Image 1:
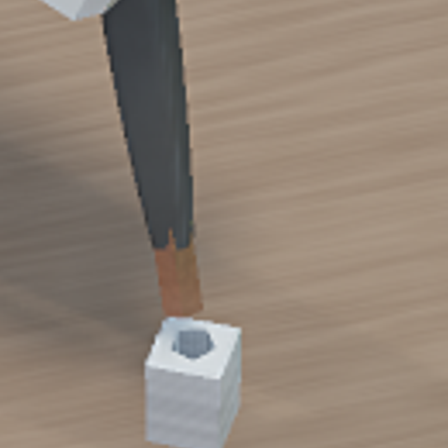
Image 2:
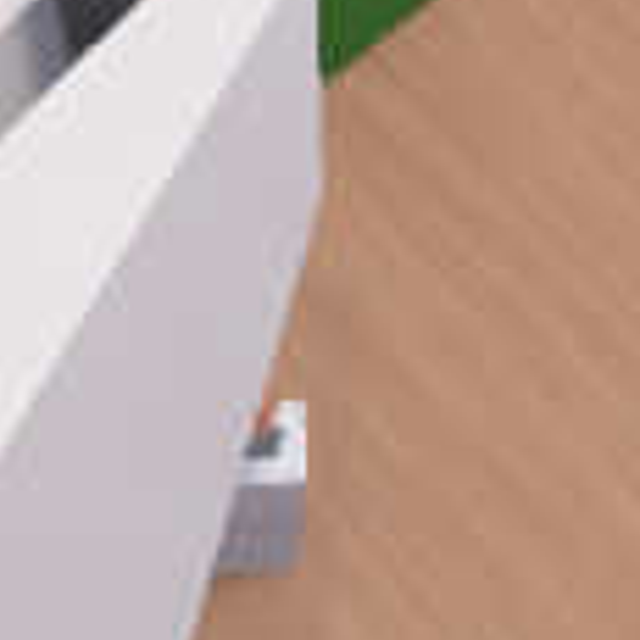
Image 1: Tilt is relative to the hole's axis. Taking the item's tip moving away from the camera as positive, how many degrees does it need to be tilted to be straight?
16.1°
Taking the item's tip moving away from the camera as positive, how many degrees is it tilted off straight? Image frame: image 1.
-16.1°
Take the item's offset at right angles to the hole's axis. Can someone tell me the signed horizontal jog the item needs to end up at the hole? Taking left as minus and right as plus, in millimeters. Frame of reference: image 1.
+0.9 mm
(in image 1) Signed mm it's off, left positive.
0.9 mm
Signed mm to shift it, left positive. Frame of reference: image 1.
-0.9 mm
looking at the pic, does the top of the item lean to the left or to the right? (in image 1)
left
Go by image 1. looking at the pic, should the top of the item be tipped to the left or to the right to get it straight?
right
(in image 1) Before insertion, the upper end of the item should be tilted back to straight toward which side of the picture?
Right
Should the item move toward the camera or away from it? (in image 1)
toward
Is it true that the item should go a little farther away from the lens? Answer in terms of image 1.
No
